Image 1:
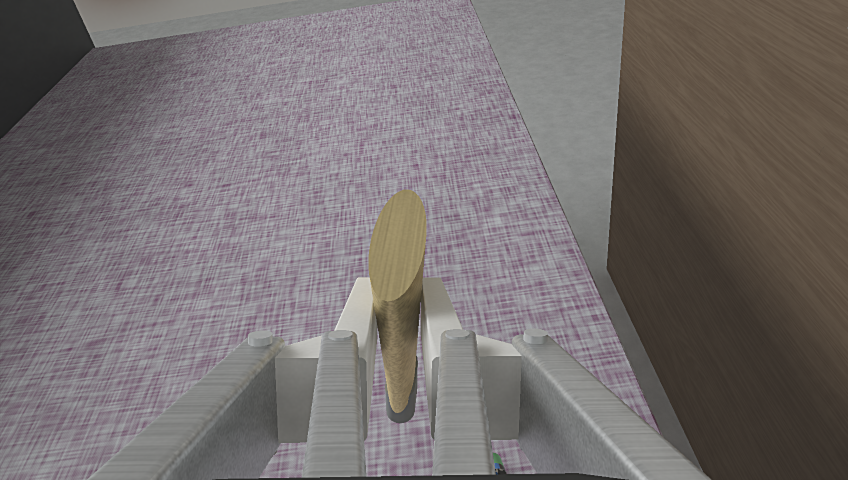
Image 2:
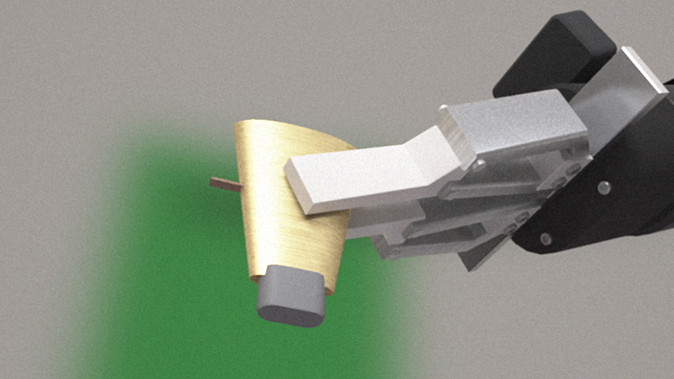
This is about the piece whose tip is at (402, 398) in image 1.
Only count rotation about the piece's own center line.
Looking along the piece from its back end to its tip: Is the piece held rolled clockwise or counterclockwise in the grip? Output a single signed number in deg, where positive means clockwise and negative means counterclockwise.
6
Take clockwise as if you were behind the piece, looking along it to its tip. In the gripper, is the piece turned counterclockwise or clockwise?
clockwise
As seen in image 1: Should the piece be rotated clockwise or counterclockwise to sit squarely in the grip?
counterclockwise
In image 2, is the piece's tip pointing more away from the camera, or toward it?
toward
